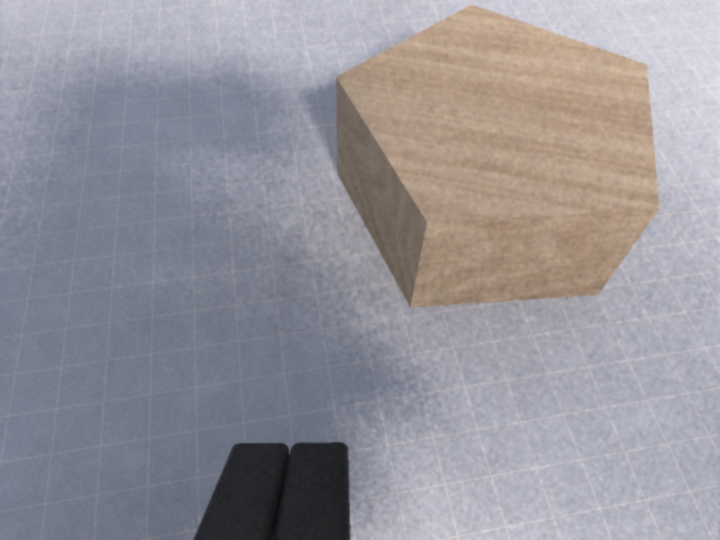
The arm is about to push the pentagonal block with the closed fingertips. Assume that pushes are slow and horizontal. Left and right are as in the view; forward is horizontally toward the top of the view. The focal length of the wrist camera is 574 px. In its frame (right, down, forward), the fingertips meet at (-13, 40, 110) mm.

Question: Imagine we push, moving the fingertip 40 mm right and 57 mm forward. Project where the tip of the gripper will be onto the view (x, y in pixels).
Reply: (467, 240)

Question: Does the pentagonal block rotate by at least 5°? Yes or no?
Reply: No
